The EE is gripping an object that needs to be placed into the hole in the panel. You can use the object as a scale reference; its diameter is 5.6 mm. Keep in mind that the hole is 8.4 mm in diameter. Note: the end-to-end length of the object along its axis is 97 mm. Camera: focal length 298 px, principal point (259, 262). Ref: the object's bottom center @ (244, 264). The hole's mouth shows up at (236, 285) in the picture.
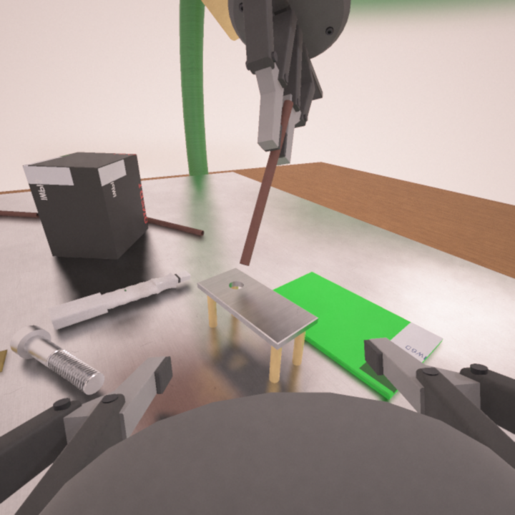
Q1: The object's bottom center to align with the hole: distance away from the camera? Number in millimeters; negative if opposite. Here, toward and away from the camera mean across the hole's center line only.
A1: -3.7

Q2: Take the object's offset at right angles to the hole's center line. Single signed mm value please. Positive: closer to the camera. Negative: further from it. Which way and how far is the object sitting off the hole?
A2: -3.7

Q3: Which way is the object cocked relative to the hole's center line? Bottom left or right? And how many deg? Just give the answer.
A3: 15.5° left

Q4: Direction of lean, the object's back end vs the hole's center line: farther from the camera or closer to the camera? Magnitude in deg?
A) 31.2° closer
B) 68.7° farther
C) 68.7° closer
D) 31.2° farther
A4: D

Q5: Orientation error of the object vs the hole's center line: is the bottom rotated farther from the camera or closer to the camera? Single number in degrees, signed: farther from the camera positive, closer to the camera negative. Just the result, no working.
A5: -31.2

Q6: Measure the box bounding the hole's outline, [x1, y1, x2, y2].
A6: [228, 281, 243, 289]

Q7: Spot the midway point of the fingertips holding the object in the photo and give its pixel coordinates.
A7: (274, 153)

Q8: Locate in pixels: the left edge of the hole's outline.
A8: (228, 285)

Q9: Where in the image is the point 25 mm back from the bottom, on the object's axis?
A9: (256, 221)

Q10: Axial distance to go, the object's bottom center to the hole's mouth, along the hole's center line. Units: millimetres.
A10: 10.9 mm

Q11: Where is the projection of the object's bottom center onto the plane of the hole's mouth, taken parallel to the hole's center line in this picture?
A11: (244, 281)
